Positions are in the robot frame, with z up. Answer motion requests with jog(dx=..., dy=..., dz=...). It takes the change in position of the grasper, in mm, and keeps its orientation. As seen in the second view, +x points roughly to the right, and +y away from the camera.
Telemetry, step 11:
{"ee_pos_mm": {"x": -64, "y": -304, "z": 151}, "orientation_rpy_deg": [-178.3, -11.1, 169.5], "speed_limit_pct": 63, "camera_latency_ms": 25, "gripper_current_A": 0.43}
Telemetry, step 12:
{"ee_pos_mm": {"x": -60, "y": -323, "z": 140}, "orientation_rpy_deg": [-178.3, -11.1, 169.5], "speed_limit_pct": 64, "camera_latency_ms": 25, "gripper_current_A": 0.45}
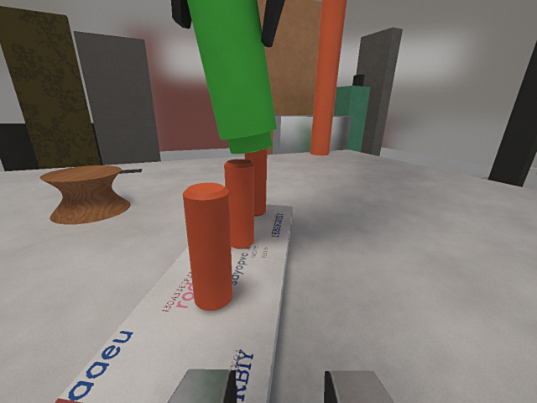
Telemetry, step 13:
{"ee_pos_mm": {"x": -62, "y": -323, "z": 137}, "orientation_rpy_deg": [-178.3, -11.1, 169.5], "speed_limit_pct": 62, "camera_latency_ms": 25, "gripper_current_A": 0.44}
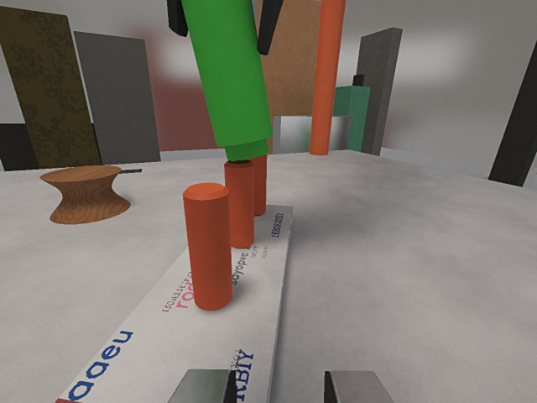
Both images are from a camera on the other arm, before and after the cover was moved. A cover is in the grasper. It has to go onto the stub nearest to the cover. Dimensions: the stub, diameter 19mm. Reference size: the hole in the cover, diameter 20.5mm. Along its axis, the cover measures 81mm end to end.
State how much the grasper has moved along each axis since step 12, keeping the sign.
{"x": -2, "y": 0, "z": -3}

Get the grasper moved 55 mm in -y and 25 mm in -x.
jog(dx=-25, dy=-55, dz=0)
